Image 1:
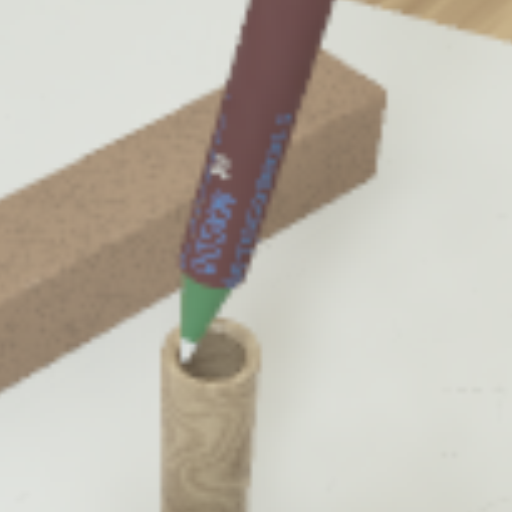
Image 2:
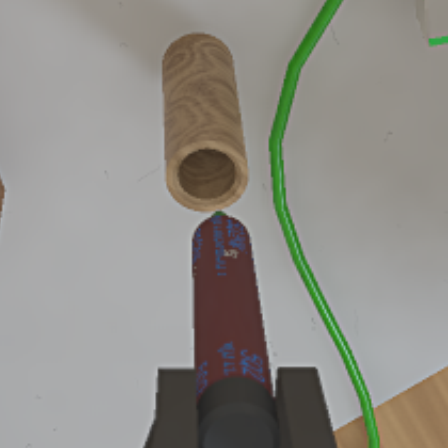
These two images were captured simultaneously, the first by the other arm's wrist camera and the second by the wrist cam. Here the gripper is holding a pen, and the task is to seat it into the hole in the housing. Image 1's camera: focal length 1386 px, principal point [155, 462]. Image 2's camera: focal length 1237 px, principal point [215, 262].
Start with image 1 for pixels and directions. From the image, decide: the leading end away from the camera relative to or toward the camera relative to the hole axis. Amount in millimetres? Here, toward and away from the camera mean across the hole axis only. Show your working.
Image 1: leading end at [184, 358], hole at [211, 351]
Image 2: leading end at [218, 211], hole at [207, 177]
Let g be the gap along the axis, d the offset away from image 1's camera, and s the offset to the right in image 1
s ≈ -4.4 mm
In image 1 it looks -1.3 mm out along the axis: 0.69 g + 0.72 d + 0.01 s = -1.3
In image 2 it looks 7.0 mm out along the axis: 0.52 g - 0.46 d - 0.72 s = 7.0
Solving: g = 3.2 mm, d = -4.8 mm
Answer: Toward, 4.8 mm
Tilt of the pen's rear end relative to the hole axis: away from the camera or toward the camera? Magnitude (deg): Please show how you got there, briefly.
If it were straight, the pen would be seen about 44° from end-on
It's seen about 53° from end-on
Its rear end leans 53 - 44 = 9° away from the camera, so its leading end points toward the camera
Answer: Away, 9 degrees
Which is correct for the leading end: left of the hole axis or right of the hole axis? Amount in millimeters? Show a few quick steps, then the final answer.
Leading end at [184, 358], hole at [211, 351]
Gap along the axis ≈ 3.1 mm
Pushed straight in, it lands at [184, 371]
Its miss has a component of 26.3 px left
Scale that way ≈ 6.04 px/mm
Offset = 26.3 / 6.04 = 4.4 mm
Answer: Left, 4.4 mm
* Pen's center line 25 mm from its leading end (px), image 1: [222, 233]
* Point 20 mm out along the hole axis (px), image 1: [215, 263]
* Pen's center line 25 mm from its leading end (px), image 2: [222, 255]
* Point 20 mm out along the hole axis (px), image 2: [211, 233]
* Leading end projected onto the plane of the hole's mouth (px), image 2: [217, 202]
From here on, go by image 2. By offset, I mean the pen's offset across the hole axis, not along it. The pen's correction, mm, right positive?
-1.6 mm
